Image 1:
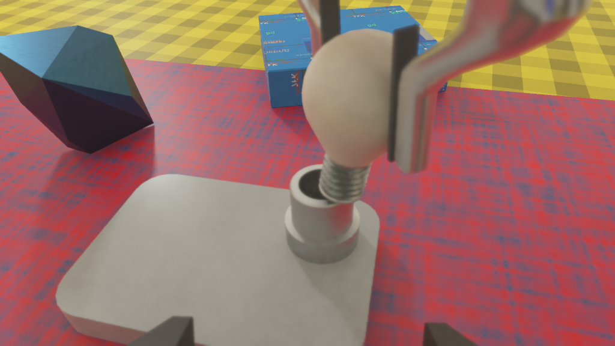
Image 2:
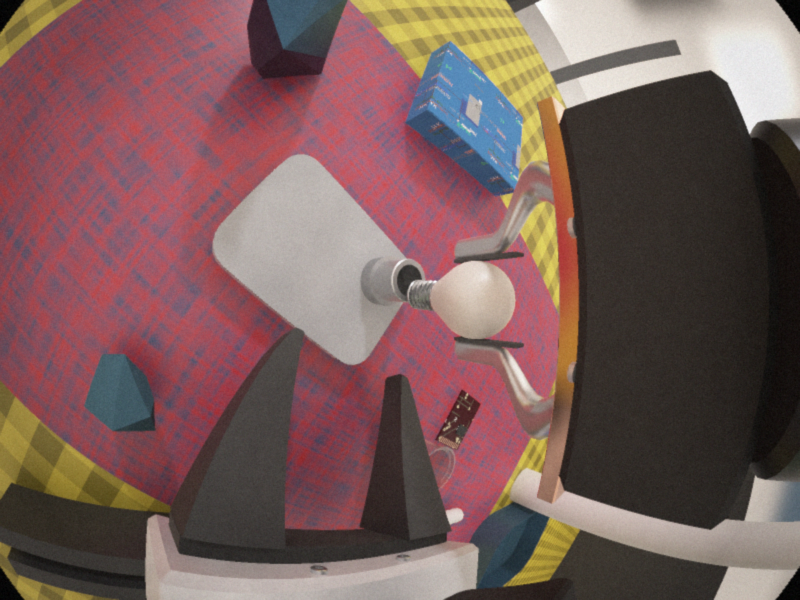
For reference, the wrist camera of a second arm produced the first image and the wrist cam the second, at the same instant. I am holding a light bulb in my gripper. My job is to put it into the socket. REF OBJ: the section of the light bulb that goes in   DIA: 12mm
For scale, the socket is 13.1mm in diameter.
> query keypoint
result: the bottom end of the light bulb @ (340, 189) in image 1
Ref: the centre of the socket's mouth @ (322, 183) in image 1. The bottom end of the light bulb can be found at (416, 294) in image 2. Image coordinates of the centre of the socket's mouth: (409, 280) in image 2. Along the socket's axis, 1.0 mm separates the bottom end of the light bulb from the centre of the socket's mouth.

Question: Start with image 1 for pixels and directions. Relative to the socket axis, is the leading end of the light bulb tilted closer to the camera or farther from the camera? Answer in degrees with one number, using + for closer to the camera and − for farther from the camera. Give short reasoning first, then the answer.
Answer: If it were straight, the light bulb would be seen about 48° from end-on
It's seen about 51° from end-on
Its rear end leans 51 - 48 = 3° farther from the camera, so its leading end points closer to the camera
Answer: +3
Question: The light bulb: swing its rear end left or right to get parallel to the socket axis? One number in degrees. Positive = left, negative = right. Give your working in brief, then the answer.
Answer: Leading end at (340, 189)
30 mm back along its center line: (365, 85)
If it were straight, that would be at (344, 85)
The difference has a component of 21.7 px right
At about 4.64 px/mm, that's 21.7 / 4.64 = 4.7 mm
Its rear end leans asin(4.7 / 30) = 9° that way, so its leading end points left
Answer: +9
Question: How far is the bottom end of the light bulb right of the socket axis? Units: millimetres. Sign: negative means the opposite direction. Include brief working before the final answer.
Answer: Leading end at (340, 189), socket at (322, 183)
Gap along the axis ≈ 1.0 mm
Pushed straight in, it lands at (340, 192)
Its miss has a component of 18.4 px right
Scale that way ≈ 3.75 px/mm
Offset = 18.4 / 3.75 = 4.9 mm
Answer: +4.9
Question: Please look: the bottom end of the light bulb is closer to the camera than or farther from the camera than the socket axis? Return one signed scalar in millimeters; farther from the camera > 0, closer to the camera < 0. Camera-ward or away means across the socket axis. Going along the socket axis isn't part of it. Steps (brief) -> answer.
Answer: Image 1: leading end at (340, 189), socket at (322, 183)
Image 2: leading end at (416, 294), socket at (409, 280)
Let g be the gap along the axis, d the offset away from image 1's camera, and s the offset to the right in image 1
s ≈ 4.9 mm
In image 1 it looks -1.6 mm out along the axis: 0.76 g + 0.65 d - 0.02 s = -1.6
In image 2 it looks 5.5 mm across the axis (down is positive): -0.86 d + 0.52 s = 5.5
Solving: g = 1.0 mm, d = -3.4 mm
Answer: -3.4
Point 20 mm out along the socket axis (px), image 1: (322, 120)
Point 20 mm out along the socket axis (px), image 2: (446, 280)
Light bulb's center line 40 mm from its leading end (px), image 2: (508, 303)
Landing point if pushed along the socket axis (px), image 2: (414, 294)
